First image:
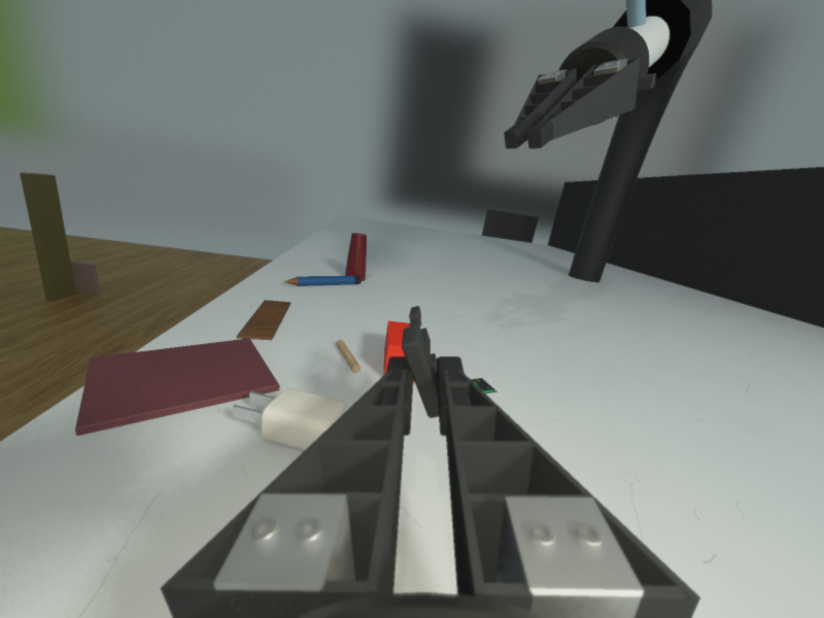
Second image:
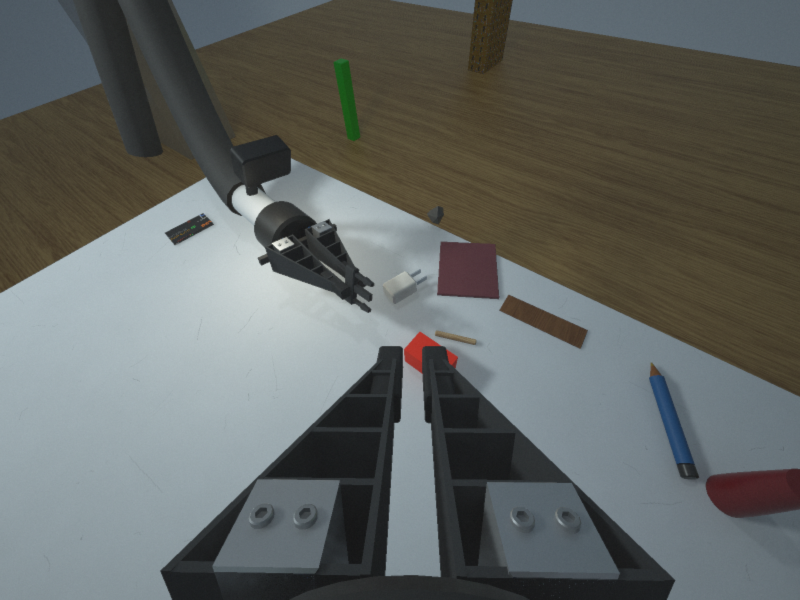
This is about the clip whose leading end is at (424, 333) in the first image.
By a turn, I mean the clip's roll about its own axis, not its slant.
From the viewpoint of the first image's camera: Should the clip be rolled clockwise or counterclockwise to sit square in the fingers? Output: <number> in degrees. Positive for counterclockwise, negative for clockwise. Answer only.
-16.1
